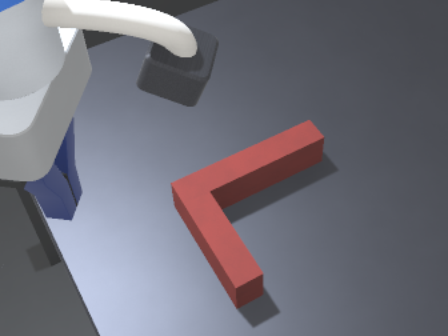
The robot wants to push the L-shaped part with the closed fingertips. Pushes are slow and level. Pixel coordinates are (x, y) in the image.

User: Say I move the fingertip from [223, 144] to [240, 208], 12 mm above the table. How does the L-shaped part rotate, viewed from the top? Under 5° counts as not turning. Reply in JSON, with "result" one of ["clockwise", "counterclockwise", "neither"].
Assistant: {"result": "neither"}
